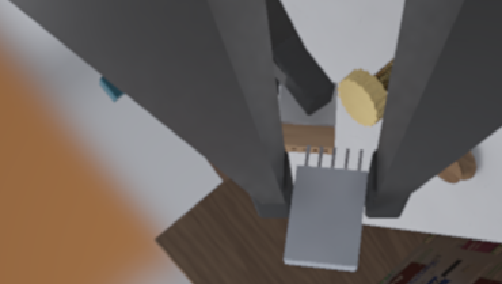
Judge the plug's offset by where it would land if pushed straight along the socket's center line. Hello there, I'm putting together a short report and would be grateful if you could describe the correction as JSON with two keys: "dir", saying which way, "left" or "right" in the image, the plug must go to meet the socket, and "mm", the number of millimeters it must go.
{"dir": "left", "mm": 8.8}
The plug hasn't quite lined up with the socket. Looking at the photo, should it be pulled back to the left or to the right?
It should be pulled back to the left.
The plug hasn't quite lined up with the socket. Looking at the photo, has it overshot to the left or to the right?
It has overshot to the right.
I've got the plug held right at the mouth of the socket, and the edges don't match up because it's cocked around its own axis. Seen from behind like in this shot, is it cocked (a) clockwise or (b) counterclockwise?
b
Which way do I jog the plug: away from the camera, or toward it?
away
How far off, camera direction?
30.5 mm too close to the camera.
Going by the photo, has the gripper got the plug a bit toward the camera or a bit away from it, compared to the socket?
A bit toward the camera, 30.5 mm.
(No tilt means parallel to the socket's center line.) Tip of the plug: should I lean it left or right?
Left.
